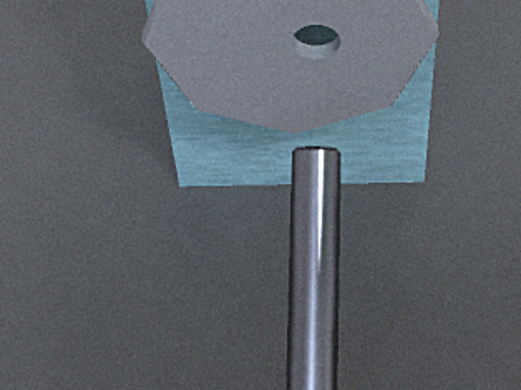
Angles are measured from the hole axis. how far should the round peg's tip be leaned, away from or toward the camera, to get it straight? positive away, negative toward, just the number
+33.4°

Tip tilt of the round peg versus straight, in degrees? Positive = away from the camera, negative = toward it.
-33.4°

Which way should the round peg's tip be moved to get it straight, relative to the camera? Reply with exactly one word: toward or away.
away
